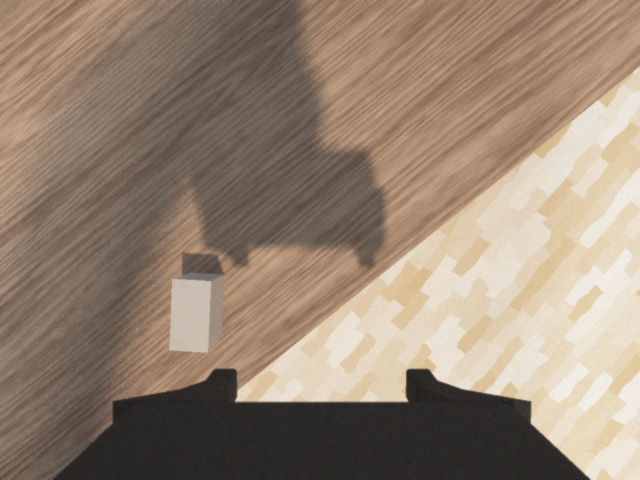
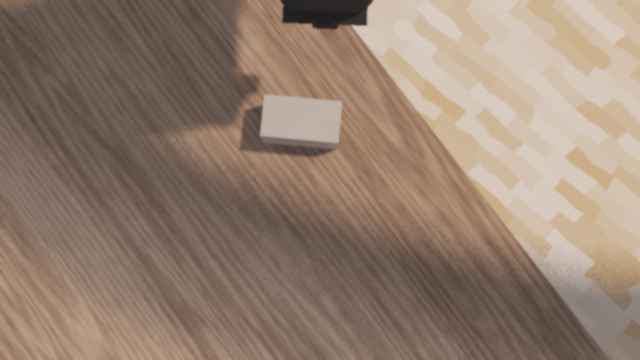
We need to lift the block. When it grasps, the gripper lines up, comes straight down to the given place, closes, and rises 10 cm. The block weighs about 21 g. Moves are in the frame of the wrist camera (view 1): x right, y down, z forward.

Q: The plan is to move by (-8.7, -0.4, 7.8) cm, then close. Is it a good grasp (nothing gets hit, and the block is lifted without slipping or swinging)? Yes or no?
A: Yes

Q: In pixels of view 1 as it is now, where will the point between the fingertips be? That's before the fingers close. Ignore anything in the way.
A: (178, 325)

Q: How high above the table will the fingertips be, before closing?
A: 0.9 cm
